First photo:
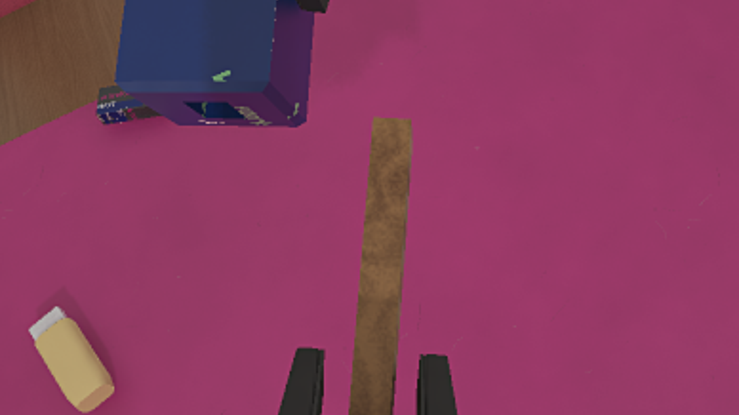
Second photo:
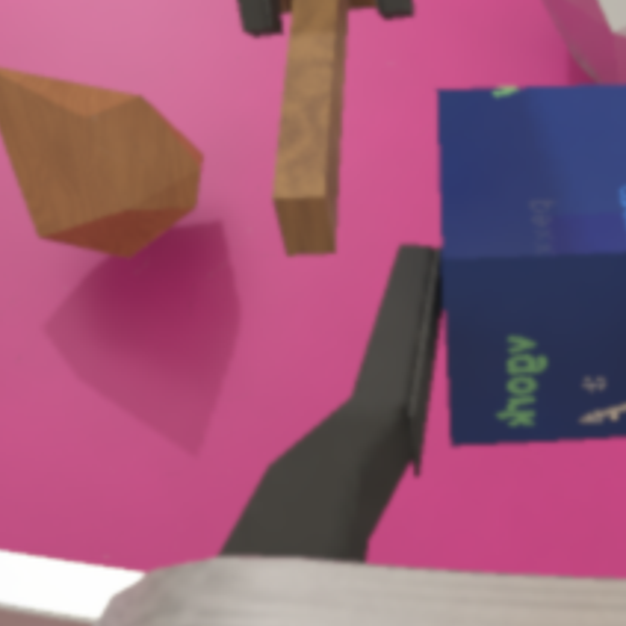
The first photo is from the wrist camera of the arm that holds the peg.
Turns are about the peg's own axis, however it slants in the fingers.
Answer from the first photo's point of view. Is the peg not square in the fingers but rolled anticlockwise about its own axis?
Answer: Yes
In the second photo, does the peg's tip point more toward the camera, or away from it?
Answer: Toward
